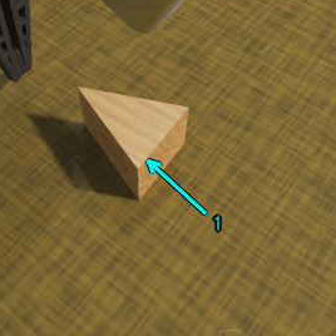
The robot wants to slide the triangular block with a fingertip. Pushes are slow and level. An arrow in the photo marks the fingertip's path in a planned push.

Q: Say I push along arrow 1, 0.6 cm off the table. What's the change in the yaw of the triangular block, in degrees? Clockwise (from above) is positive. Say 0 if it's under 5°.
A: 0
